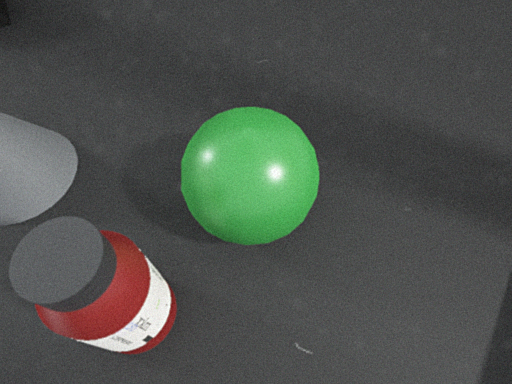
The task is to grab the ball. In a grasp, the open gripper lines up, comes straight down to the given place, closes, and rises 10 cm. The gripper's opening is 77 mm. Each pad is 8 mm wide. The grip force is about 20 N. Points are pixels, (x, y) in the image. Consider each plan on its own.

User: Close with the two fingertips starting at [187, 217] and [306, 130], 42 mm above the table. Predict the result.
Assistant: It's held firmly, and lifts cleanly.

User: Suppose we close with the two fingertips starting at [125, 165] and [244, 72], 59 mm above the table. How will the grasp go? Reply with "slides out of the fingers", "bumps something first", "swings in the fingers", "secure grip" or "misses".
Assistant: misses

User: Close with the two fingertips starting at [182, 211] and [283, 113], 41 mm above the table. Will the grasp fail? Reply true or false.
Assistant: false
